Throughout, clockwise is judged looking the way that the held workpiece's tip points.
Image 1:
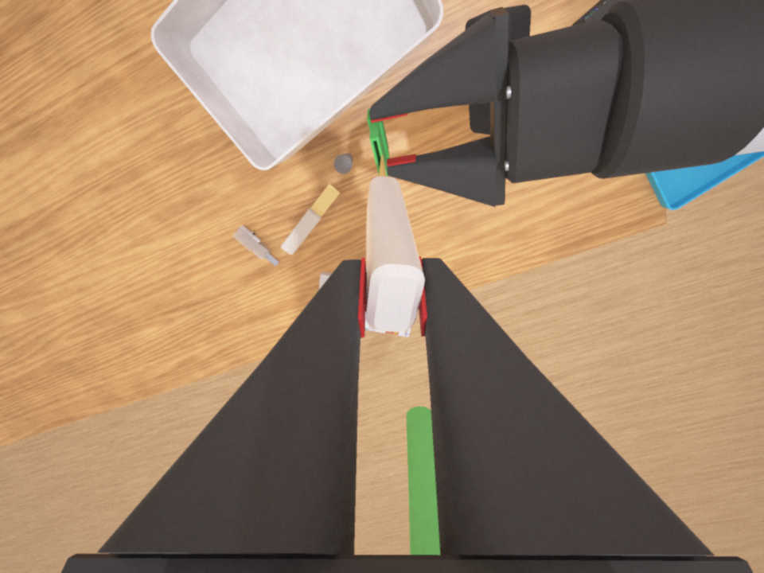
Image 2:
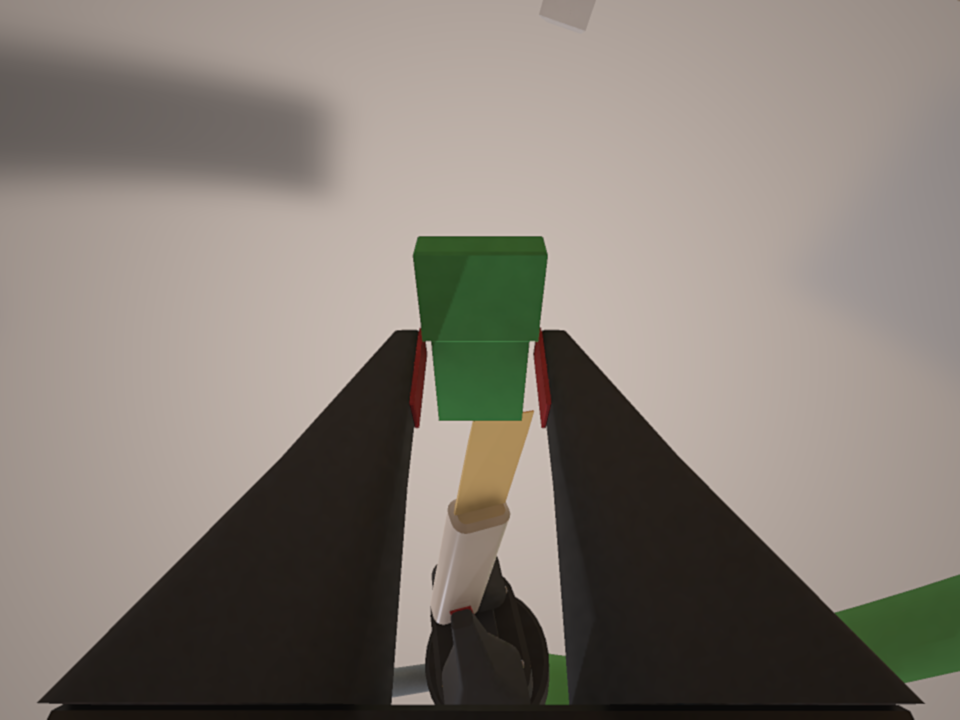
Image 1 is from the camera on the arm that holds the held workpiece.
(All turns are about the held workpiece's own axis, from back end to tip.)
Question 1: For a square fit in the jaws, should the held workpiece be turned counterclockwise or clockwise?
Counterclockwise
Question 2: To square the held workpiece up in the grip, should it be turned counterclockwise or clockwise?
Counterclockwise
